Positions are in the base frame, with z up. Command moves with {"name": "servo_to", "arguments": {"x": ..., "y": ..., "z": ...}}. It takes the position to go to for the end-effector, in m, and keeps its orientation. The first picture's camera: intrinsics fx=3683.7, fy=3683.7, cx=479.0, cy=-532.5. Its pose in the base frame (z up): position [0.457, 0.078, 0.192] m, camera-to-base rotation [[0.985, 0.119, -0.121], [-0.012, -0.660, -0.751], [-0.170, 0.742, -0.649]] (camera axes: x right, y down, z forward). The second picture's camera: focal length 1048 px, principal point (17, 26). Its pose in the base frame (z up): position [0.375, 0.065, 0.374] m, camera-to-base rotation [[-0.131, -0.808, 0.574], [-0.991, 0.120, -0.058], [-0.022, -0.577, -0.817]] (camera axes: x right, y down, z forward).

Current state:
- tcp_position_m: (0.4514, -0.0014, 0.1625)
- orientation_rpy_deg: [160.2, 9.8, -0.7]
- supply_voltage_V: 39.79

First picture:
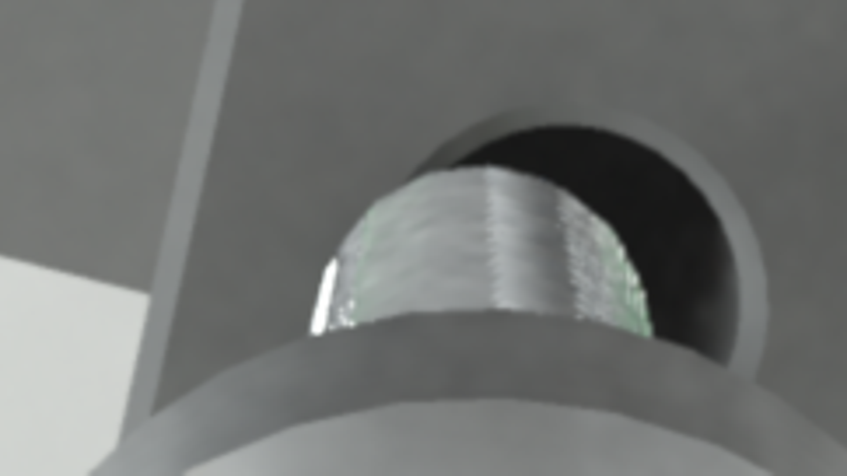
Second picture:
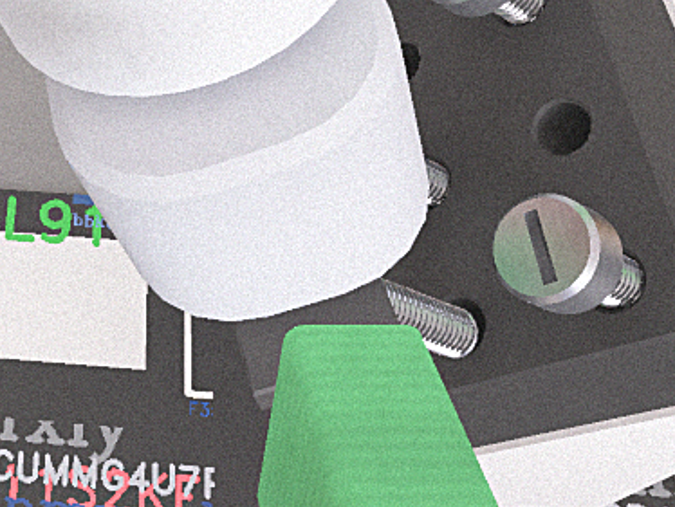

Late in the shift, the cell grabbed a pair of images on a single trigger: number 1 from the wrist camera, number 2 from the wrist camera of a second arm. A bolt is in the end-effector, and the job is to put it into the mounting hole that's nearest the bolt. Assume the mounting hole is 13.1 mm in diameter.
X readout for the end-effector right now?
0.4514 m
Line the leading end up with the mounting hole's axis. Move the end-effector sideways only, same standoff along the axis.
{"name": "servo_to", "arguments": {"x": 0.4545, "y": -0.0013, "z": 0.1618}}
